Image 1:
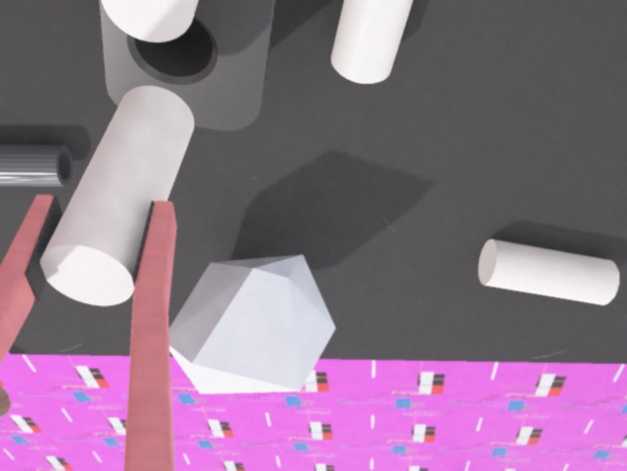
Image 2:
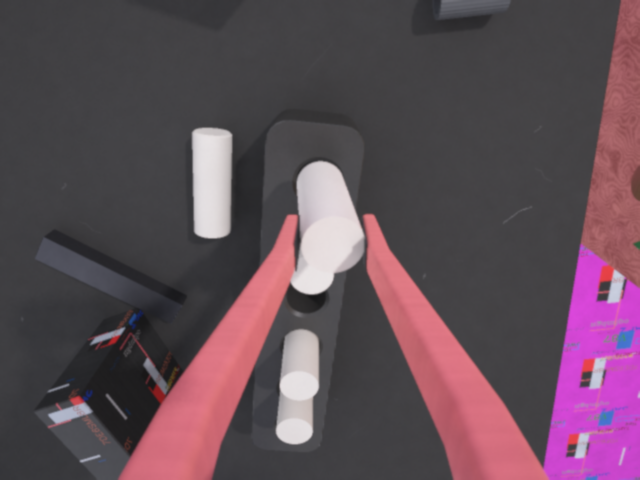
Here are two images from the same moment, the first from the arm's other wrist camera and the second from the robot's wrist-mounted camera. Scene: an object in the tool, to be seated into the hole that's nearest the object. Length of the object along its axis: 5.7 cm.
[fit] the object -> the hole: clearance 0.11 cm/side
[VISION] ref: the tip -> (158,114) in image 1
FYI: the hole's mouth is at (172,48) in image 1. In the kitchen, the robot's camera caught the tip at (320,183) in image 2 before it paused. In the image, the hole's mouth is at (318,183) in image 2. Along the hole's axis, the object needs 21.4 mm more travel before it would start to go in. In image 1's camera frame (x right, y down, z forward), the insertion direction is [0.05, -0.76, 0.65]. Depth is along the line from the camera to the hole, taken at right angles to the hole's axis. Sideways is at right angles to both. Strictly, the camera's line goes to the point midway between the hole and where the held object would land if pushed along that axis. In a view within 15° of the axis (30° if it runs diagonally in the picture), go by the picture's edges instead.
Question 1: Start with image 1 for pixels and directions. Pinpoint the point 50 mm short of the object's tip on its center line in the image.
(97,252)
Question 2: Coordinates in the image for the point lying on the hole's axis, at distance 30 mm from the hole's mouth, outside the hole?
(151,116)
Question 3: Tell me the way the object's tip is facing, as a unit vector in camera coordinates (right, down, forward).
[0.12, -0.73, 0.68]
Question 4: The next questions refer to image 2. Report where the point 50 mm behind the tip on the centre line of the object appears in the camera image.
(331,235)
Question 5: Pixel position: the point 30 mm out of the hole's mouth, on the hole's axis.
(318,204)
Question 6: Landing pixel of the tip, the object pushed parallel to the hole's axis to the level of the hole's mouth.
(319,169)
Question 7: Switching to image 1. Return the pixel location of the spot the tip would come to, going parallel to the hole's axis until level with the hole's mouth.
(172,67)
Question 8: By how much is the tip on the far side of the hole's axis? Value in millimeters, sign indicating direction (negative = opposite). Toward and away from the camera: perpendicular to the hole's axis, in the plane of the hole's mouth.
6
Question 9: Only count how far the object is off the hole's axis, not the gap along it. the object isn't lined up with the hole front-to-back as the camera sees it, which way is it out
back, away from the camera
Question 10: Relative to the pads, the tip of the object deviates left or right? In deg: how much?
Right, 5 degrees
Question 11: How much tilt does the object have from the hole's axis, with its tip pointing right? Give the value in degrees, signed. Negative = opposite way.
4
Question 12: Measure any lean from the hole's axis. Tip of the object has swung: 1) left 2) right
2
